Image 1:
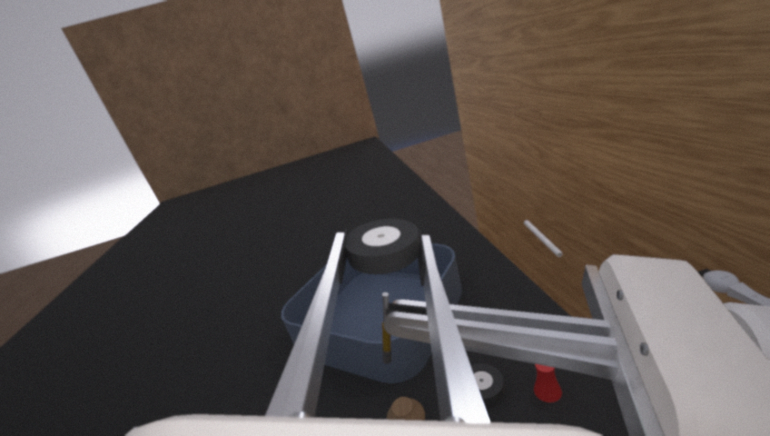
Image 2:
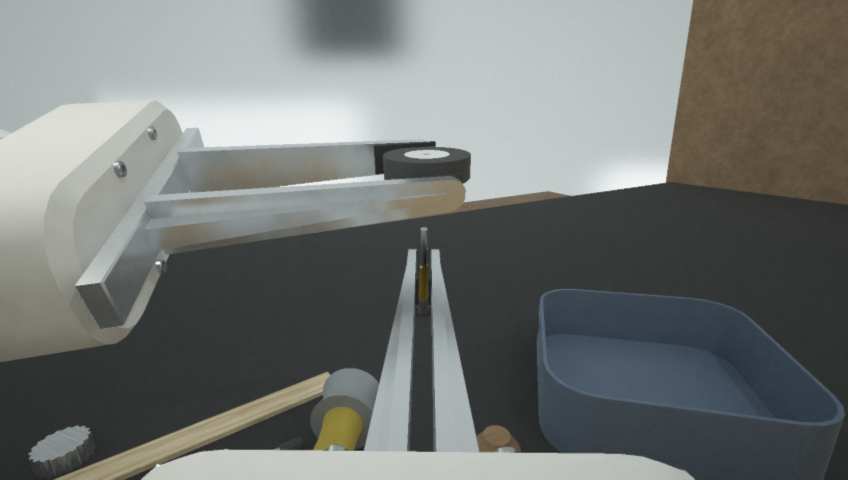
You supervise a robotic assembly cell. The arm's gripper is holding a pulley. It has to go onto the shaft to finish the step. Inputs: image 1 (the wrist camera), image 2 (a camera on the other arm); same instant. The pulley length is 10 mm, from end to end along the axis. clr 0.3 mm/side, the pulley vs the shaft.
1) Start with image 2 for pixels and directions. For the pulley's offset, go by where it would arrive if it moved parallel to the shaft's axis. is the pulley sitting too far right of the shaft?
yes
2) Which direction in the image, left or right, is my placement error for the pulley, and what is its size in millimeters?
Right, 1 mm
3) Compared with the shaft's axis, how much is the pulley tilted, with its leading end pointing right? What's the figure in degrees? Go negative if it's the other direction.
+1
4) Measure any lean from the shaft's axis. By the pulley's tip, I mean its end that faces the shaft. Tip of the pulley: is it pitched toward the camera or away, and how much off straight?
Toward, 8°
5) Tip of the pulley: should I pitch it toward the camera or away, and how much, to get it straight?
Away, 8°
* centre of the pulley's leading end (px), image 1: (384, 253)
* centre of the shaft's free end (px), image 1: (385, 294)
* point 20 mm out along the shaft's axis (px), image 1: (384, 261)
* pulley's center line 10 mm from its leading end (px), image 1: (381, 236)
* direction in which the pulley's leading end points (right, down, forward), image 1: [0.16, 0.89, 0.43]
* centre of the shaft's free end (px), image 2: (424, 228)
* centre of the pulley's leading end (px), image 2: (427, 178)
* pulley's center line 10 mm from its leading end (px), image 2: (426, 154)
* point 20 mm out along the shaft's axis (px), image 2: (424, 187)
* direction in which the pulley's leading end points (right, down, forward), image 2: [0.01, 0.92, 0.38]
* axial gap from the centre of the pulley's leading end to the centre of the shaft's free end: 24 mm
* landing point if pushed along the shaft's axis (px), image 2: (426, 228)
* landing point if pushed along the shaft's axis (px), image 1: (385, 292)
